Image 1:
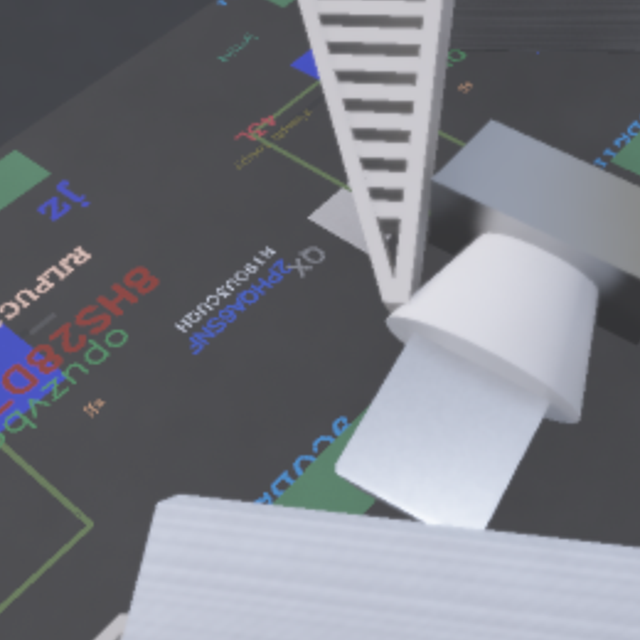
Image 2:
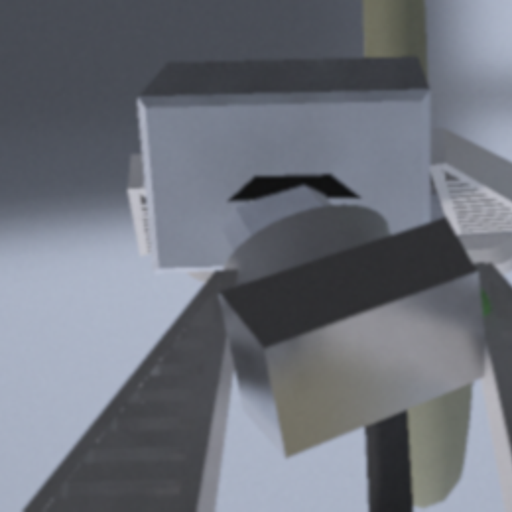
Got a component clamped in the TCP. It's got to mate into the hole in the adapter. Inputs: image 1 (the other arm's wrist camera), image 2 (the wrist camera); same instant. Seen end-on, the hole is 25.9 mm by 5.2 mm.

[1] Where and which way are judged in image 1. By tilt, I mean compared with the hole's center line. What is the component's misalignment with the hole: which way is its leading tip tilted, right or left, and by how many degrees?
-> Left, 21 degrees
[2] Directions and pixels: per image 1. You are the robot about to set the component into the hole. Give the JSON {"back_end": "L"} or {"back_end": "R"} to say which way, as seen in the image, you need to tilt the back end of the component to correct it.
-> {"back_end": "L"}
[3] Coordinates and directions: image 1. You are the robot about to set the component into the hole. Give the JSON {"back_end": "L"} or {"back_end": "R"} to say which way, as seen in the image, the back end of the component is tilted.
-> {"back_end": "R"}
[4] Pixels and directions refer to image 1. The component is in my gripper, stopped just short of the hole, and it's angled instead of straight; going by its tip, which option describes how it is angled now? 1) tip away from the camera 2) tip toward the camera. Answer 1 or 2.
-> 1
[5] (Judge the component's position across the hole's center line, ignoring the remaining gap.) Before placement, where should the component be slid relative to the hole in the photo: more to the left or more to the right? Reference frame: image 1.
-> It should be slid more to the right.
